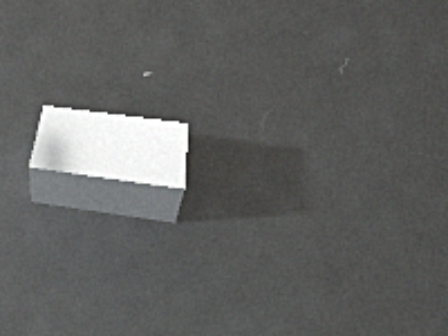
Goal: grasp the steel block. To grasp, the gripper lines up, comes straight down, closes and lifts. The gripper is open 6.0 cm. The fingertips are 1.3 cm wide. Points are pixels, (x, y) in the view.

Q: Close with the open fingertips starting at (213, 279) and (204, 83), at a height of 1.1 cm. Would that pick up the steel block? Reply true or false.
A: false
